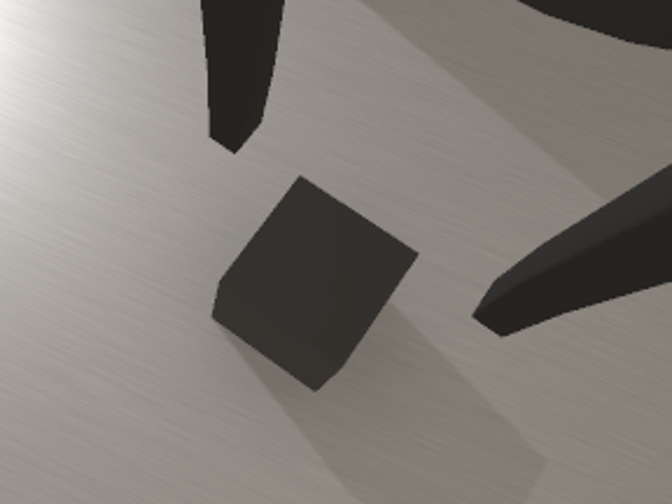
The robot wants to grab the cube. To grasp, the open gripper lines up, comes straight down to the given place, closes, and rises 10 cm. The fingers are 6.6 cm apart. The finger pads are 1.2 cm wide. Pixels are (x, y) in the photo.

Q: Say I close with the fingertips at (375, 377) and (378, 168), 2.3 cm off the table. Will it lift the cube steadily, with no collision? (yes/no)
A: no
